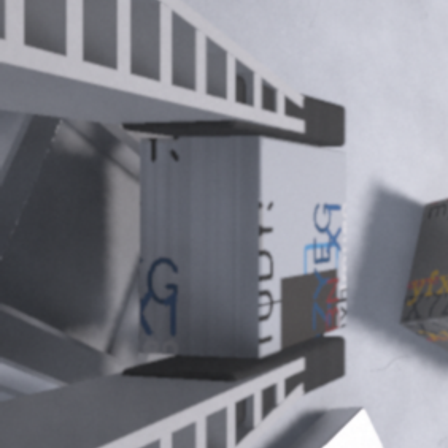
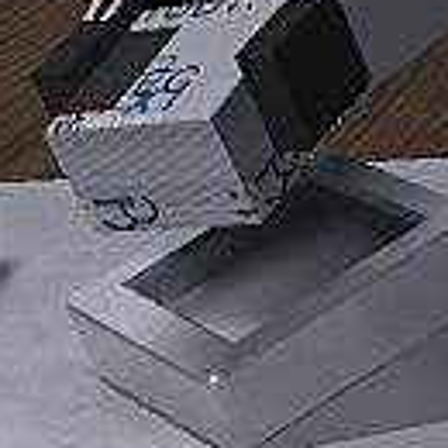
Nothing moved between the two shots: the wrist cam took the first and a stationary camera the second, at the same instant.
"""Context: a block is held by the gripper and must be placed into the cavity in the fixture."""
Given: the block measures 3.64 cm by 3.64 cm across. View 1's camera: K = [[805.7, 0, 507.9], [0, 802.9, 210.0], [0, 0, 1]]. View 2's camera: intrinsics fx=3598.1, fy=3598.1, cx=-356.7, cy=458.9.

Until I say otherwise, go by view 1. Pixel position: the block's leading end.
[199, 241]
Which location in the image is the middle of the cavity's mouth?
[110, 239]
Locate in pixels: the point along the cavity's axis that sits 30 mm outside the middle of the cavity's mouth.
[247, 240]
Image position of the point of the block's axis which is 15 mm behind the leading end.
[272, 242]
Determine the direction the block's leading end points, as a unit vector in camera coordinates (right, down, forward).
[-0.98, 0.00, 0.19]
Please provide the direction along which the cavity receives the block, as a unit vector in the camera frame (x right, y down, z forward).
[-0.97, 0.00, 0.25]
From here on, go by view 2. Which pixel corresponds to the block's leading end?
[227, 165]
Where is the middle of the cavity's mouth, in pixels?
[271, 252]
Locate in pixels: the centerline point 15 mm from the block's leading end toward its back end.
[193, 96]
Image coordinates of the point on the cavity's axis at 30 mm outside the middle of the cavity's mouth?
[209, 109]
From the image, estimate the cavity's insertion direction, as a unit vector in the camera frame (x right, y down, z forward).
[0.43, 0.80, 0.41]
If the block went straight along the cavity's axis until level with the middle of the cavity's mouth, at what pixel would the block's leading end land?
[267, 255]
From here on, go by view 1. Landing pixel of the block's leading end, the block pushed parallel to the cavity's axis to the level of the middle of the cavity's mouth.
[114, 240]
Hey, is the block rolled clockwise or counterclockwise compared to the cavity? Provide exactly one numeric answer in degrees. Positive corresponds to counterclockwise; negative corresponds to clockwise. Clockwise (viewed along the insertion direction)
28
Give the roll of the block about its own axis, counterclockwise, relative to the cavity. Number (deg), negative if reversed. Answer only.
28
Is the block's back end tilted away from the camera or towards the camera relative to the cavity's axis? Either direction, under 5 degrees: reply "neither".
neither
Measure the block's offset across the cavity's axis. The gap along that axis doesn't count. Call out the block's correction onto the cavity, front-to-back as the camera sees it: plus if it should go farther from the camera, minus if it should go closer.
-1.1 mm
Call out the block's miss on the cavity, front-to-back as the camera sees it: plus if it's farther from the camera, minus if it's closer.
+1.1 mm
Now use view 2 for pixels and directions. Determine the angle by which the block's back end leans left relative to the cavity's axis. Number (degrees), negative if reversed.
3
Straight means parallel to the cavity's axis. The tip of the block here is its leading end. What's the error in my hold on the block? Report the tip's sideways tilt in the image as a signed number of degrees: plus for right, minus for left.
3°
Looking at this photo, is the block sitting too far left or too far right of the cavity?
It's sitting too far left.
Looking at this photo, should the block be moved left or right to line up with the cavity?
It should be moved right.
